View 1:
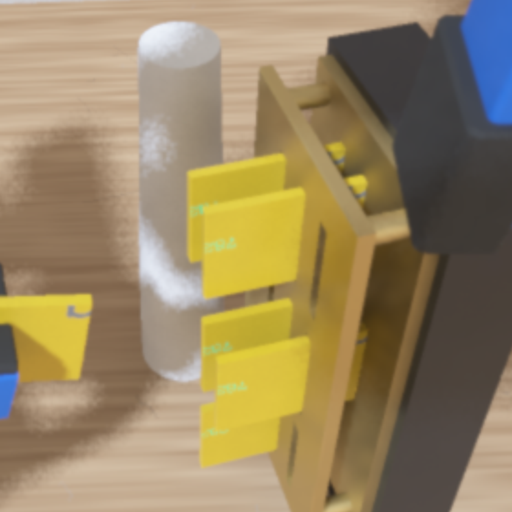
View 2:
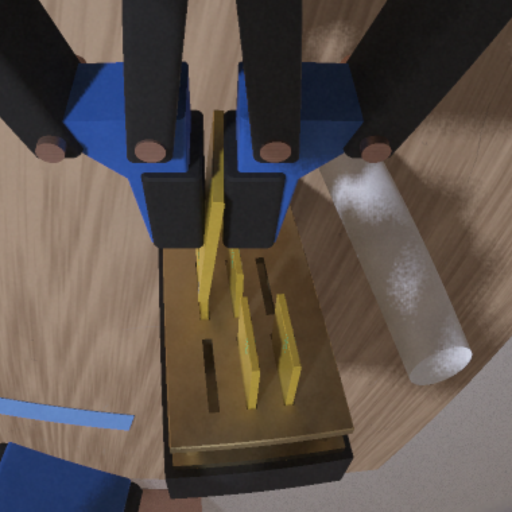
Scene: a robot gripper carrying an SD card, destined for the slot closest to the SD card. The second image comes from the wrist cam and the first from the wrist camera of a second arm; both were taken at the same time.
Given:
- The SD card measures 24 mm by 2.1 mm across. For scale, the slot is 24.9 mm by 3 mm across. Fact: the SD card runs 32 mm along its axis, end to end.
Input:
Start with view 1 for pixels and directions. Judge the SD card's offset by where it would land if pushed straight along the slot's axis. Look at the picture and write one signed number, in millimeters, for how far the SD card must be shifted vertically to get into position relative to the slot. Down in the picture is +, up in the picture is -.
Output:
-3 mm
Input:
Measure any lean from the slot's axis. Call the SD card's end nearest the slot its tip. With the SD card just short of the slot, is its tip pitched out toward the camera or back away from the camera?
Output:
Back away from the camera
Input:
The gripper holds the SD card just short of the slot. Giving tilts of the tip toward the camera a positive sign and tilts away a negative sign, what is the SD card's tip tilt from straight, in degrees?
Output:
-4.5°
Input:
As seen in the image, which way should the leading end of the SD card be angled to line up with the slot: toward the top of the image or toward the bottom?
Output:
top
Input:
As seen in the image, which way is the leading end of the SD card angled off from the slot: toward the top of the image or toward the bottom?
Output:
bottom
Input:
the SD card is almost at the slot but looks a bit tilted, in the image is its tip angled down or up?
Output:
its tip is angled down.
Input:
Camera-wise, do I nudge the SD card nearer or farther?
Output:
nearer
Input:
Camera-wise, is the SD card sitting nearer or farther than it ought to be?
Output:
farther
